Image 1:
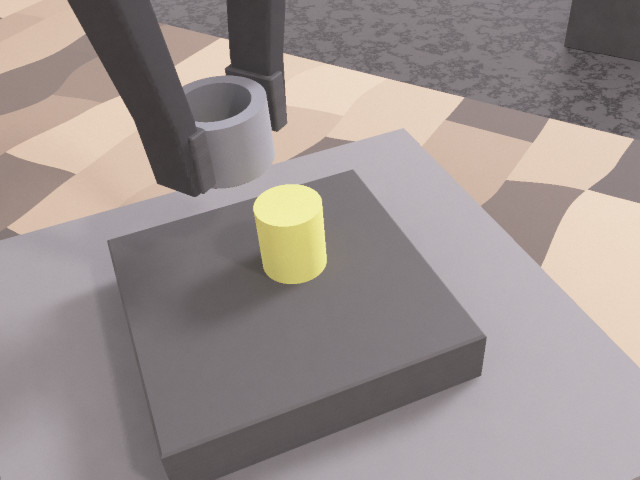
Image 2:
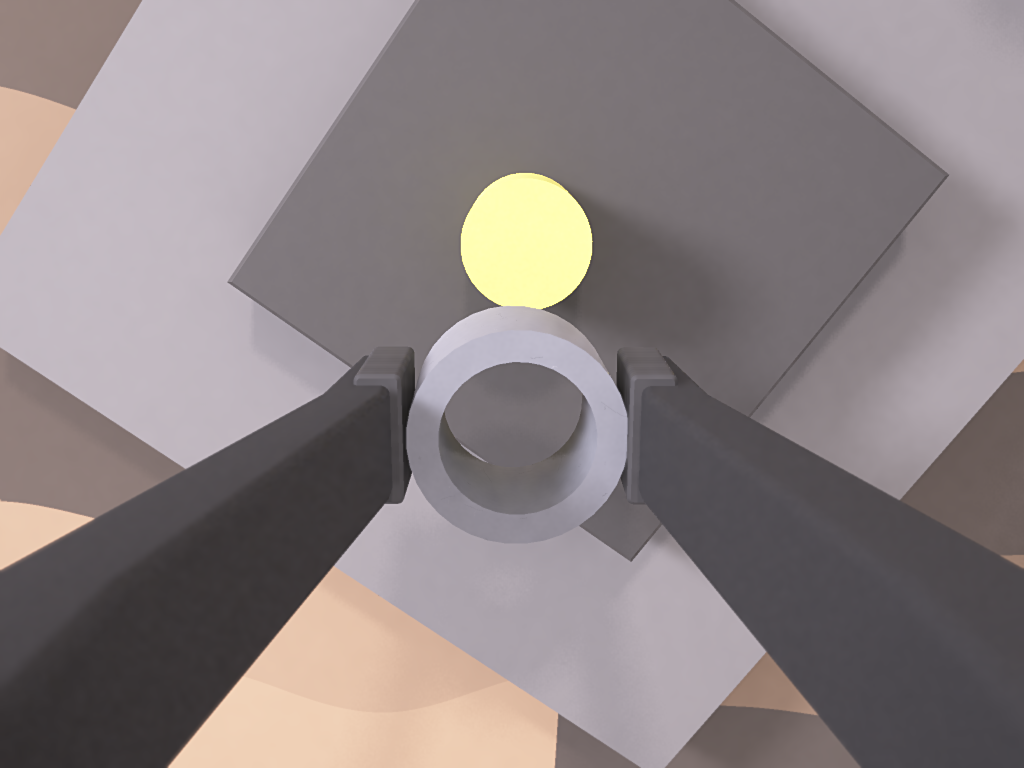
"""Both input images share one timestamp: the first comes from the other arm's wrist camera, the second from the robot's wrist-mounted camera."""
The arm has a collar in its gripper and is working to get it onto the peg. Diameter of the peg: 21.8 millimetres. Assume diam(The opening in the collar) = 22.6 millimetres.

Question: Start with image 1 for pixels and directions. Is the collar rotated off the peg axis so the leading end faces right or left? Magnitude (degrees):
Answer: 1° right
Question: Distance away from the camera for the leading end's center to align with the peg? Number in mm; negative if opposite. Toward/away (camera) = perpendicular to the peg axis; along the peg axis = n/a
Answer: -18
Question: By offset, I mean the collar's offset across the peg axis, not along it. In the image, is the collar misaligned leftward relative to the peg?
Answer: Yes
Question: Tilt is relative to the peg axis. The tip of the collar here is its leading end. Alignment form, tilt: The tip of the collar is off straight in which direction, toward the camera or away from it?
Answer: The tip is off straight by 2° away from the camera.
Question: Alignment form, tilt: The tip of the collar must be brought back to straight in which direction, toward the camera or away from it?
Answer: The tip must be brought back 2° toward the camera.
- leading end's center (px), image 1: (227, 159)
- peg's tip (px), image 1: (287, 204)
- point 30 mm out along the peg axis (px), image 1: (277, 122)
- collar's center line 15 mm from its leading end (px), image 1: (218, 119)
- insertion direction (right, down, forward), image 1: [0.07, 0.75, 0.66]
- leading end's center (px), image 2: (512, 401)
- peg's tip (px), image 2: (526, 245)
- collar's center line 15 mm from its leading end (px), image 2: (516, 427)
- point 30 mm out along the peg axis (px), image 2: (528, 269)
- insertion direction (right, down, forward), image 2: [0.00, -0.24, 0.97]
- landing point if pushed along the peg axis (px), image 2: (513, 387)
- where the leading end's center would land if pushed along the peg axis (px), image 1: (231, 180)
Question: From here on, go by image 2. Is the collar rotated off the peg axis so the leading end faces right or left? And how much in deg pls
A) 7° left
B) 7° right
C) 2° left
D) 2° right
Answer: C
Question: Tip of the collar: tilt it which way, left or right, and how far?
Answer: 2° to the right
